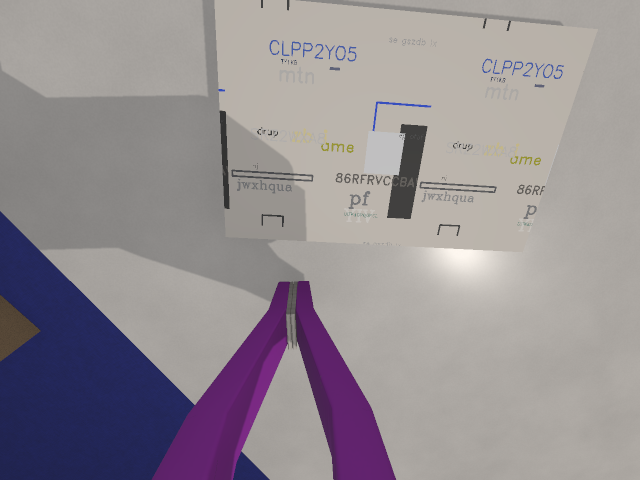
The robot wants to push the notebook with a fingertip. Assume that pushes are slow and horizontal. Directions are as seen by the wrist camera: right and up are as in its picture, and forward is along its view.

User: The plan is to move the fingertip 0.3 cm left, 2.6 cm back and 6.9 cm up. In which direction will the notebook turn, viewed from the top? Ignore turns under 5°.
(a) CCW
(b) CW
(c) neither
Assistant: b
